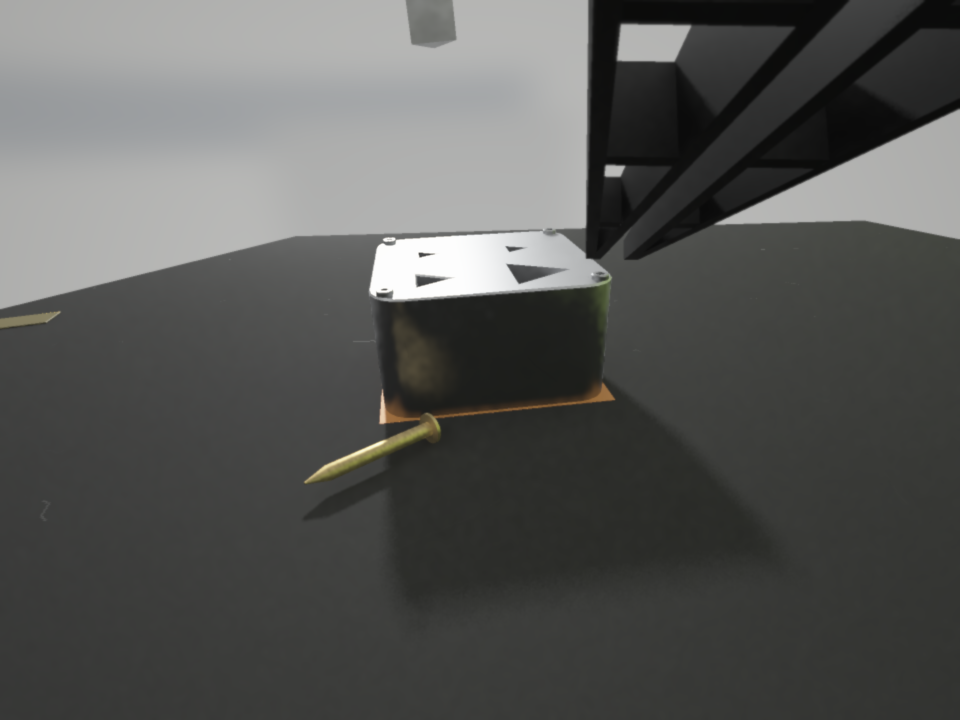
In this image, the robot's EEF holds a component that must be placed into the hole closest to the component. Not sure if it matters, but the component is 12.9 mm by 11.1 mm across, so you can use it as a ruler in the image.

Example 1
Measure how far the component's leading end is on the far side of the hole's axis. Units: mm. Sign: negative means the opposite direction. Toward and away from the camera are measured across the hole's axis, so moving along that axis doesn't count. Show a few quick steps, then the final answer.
Tip at [434, 44], hole at [429, 279]
Gap along the axis ≈ 68.2 mm
Pushed straight in, it lands at [448, 271]
Its miss has a component of 6.4 px further from the camera
Scale that way ≈ 0.89 px/mm
Offset = 6.4 / 0.89 = 7.2 mm
Final answer: 7.2
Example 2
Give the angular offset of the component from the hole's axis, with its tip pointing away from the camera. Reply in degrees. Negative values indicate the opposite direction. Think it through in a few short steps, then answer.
If it were straight, the component would be seen about 95° from end-on
It's seen about 98° from end-on
Its tail end leans 98 - 95 = 3° further from the camera, so its tip points nearer to the camera
Final answer: -3
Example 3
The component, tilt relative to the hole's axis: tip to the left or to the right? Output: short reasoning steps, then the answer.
Tip at [434, 44]
10 mm back along its center line: [429, 3]
If it were straight, that would be at [431, 2]
The difference has a component of 2.2 px to the left
At about 3.56 px/mm, that's 2.2 / 3.56 = 0.6 mm
Its tail end leans asin(0.6 / 10) = 3° that way, so its tip points to the right
Final answer: right
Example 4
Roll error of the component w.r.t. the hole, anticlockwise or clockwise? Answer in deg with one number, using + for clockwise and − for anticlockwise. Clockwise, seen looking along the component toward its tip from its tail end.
33
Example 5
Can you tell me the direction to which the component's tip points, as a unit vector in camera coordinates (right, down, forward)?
[0.10, 0.91, 0.41]
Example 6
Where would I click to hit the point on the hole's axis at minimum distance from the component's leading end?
[409, 42]
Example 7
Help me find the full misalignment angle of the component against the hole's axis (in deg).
5
